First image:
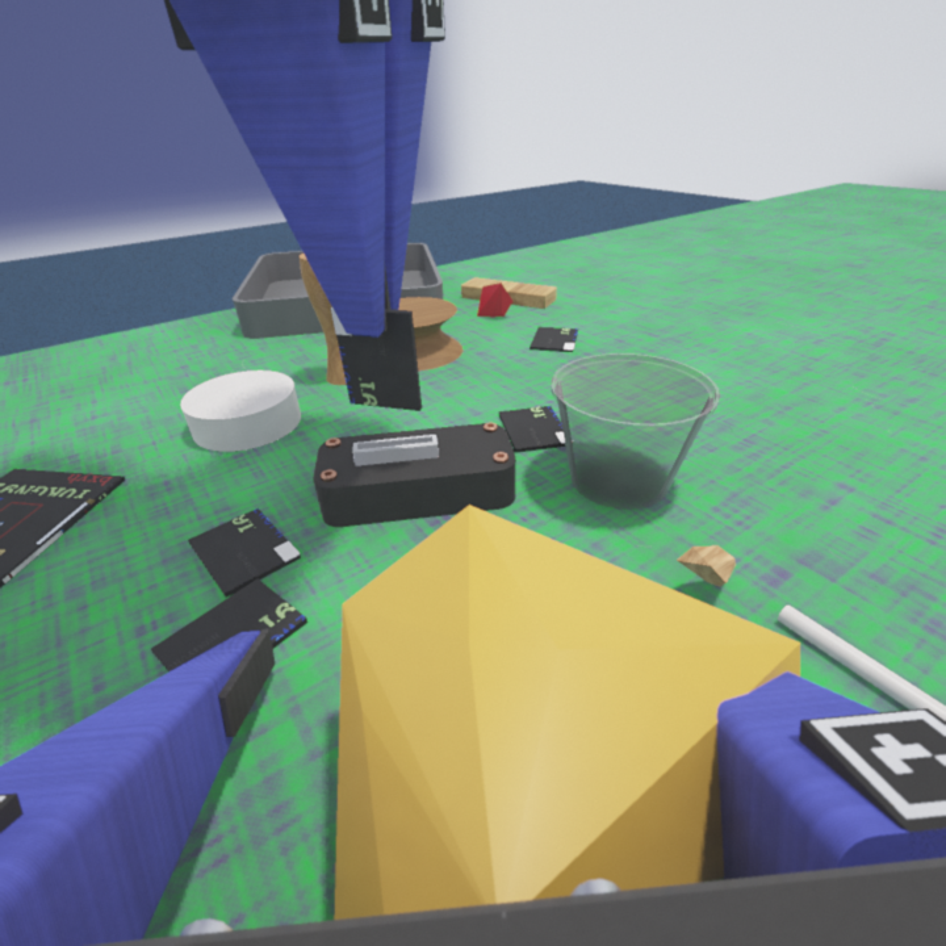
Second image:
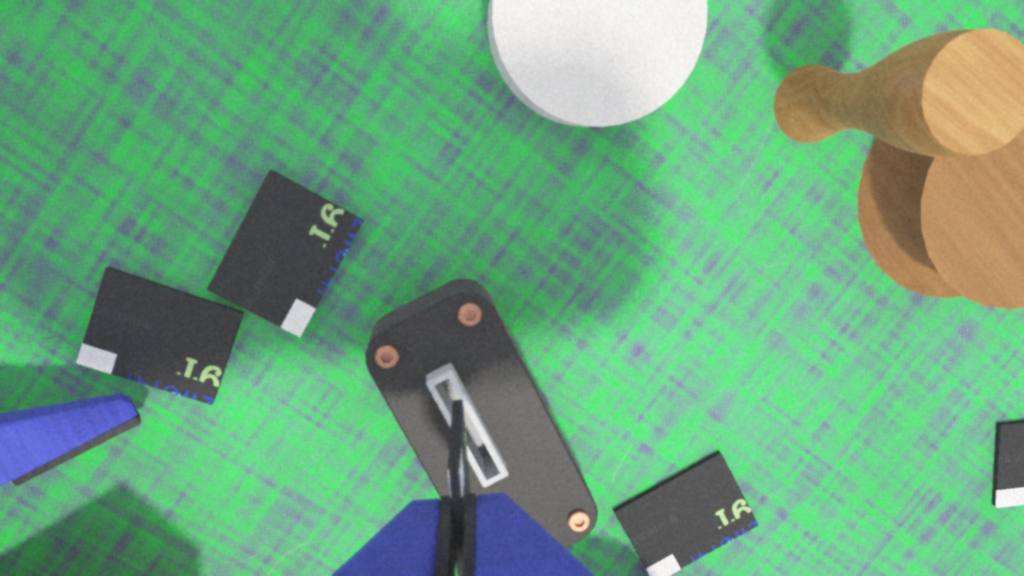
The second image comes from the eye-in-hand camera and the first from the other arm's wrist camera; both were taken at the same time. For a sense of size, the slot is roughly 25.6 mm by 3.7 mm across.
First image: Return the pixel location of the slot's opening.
(395,442)
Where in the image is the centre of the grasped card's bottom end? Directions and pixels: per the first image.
(385,406)
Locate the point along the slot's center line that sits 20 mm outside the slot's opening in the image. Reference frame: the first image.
(387,389)
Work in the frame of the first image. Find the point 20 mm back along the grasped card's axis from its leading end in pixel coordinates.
(377,348)
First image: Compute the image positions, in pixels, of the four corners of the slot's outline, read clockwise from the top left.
(357,443), (432,436), (433,441), (356,449)
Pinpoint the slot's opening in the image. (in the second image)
(467,430)
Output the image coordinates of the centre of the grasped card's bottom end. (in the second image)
(462,454)
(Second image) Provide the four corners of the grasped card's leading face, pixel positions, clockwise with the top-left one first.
(452,399), (462,398), (472,508), (462,509)
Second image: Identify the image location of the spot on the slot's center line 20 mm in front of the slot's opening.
(472,467)
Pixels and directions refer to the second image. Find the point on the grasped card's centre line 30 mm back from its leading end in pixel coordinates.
(460,529)
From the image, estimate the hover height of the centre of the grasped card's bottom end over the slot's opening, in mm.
14.8 mm
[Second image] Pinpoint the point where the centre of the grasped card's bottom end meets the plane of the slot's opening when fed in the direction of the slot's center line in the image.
(459,428)
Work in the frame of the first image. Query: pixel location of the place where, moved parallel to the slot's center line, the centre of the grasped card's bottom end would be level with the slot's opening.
(391,445)
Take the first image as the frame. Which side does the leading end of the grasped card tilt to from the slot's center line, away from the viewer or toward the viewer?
away
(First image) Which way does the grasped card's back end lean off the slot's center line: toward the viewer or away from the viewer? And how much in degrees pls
toward, 3.2°
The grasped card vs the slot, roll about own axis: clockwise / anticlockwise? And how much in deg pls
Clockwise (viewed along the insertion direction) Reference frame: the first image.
clockwise, 22.5°
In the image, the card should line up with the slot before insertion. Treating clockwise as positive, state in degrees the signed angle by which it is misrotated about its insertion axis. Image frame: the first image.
+22.5°
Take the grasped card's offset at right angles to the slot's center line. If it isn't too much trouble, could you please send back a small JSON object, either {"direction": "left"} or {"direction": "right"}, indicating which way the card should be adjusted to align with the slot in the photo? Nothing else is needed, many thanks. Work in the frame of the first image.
{"direction": "right"}
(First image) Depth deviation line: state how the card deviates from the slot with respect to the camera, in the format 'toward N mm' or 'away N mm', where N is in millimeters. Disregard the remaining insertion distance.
toward 1.3 mm
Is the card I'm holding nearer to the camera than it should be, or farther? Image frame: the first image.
It's nearer than it should be.
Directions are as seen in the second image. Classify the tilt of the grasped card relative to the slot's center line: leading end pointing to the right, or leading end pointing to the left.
right
